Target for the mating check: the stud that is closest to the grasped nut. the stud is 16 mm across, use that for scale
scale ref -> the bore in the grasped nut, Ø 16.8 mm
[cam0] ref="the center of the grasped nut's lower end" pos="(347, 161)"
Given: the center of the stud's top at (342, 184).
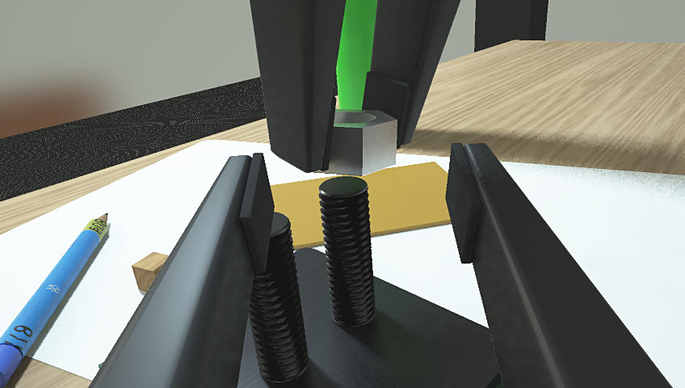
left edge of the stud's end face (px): (319, 186)
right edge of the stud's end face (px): (365, 183)
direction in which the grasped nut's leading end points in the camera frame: [0.01, 0.94, 0.34]
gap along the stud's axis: 7.9 mm
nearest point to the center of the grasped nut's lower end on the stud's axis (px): (340, 161)
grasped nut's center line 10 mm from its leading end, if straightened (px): (345, 130)
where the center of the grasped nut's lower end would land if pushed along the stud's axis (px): (349, 186)
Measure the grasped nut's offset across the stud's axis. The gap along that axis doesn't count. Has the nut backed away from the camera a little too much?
No
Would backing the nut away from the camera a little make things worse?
No
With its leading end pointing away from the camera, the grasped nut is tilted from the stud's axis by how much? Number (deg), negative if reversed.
-3.5
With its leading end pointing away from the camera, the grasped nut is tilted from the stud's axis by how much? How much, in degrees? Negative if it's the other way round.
-3.5
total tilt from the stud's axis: 5.3 degrees
